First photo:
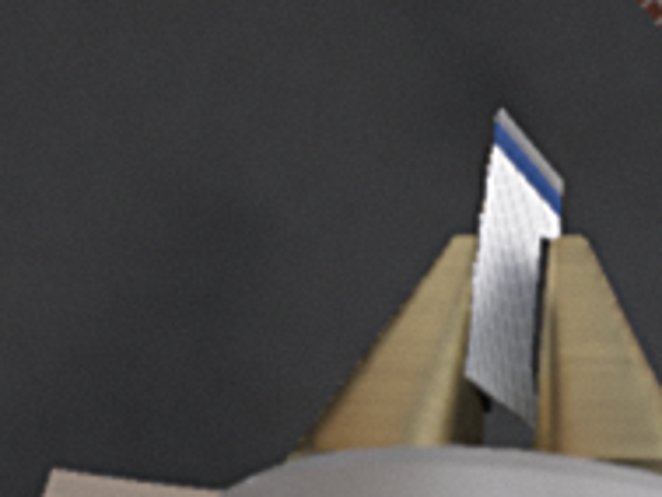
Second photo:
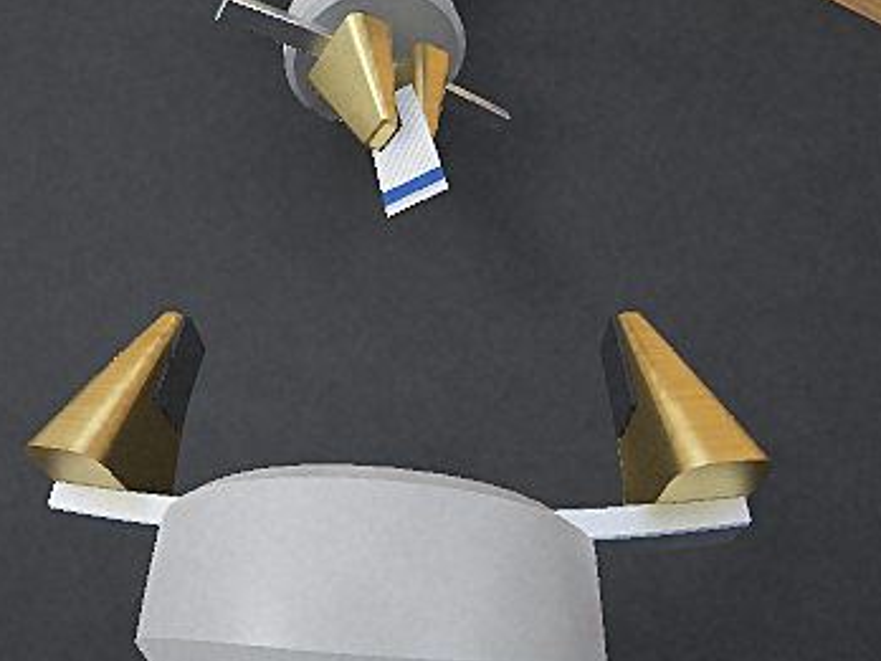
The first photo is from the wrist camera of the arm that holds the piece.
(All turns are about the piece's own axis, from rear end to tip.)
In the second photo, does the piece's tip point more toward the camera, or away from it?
toward
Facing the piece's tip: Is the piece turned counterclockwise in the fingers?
no
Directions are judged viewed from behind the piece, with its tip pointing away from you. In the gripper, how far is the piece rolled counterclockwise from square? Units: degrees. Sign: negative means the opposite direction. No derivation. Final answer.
29.5
